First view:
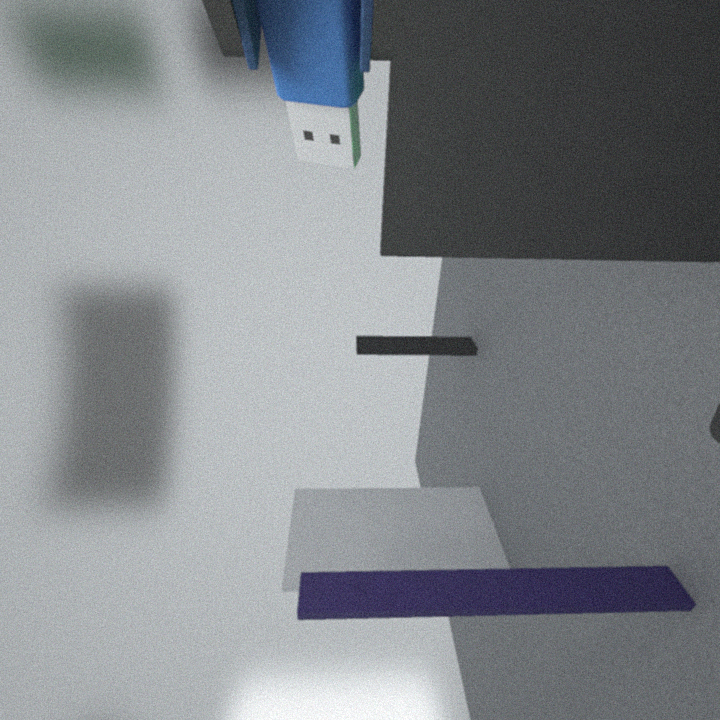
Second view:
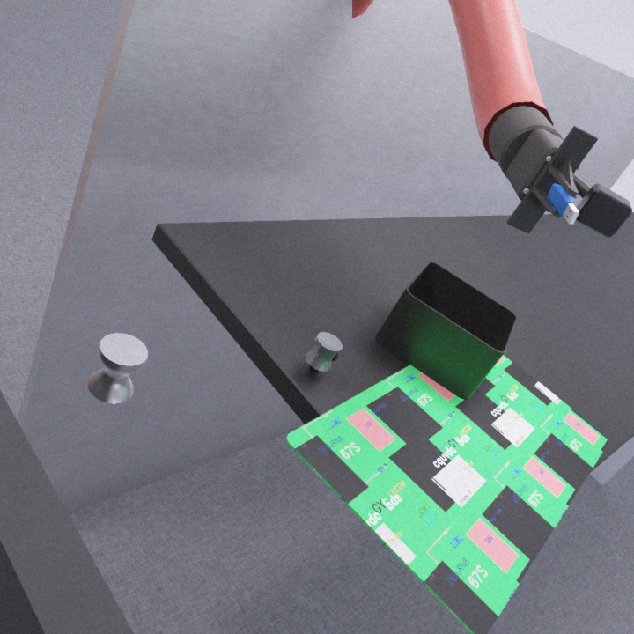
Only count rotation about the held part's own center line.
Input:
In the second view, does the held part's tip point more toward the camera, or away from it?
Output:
toward

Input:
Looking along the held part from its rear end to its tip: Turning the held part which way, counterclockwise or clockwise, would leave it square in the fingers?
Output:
counterclockwise
